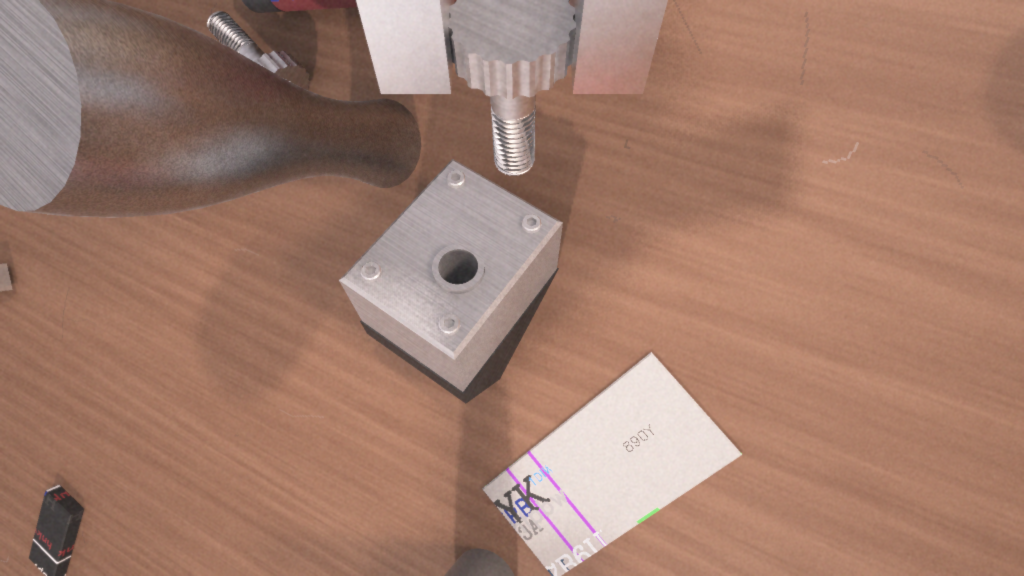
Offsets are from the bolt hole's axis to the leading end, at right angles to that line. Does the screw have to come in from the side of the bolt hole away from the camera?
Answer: Yes
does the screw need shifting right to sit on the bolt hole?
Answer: no
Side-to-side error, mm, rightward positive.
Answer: 13.5 mm
